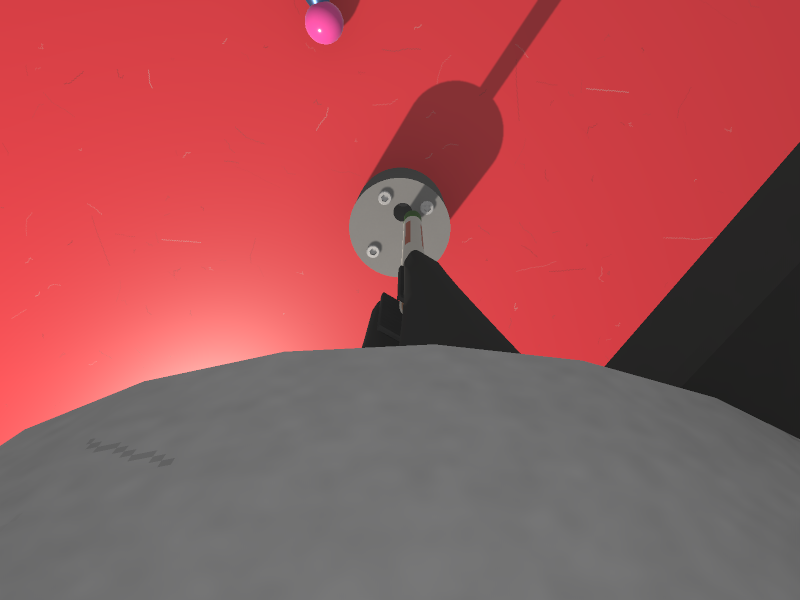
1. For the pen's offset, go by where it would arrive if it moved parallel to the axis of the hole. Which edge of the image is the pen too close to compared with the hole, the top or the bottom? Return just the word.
bottom

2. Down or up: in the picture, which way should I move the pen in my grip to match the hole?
up

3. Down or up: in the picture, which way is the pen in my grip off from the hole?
down

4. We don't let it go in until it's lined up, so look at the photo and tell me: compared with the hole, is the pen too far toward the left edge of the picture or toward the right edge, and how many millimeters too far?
Toward the right edge, 4.7 mm
